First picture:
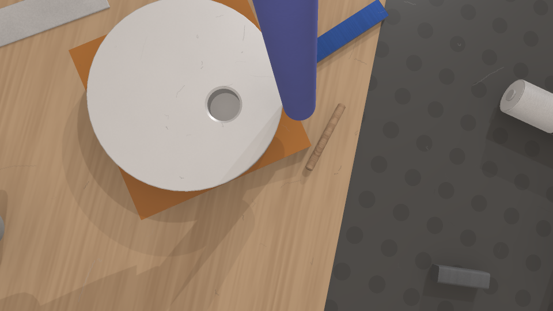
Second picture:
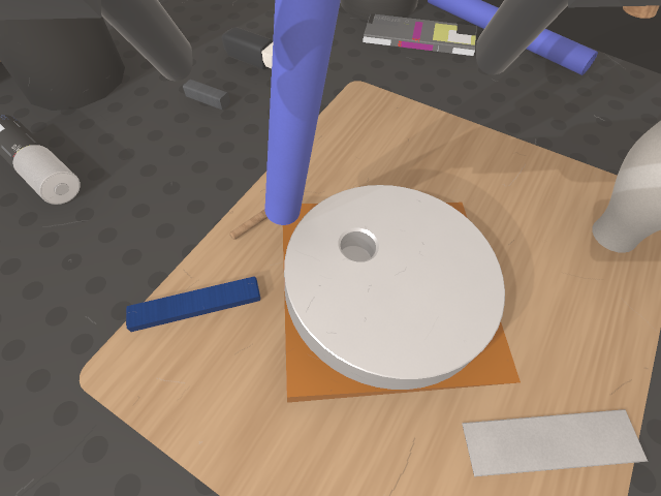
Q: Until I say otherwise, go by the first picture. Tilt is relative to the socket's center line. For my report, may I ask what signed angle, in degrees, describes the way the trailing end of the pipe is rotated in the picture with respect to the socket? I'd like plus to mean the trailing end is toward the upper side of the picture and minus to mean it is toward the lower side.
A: +5°
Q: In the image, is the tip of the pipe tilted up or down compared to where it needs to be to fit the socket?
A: down
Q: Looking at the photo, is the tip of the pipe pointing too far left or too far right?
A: It's pointing too far right.
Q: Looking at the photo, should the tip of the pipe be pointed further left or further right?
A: It should be pointed further left.
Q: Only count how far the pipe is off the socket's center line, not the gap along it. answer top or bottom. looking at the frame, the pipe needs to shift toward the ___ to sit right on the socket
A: top
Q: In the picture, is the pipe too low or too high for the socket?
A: It's too low in the picture.
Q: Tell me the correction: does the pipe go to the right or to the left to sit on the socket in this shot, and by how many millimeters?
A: To the left, 39.0 millimeters
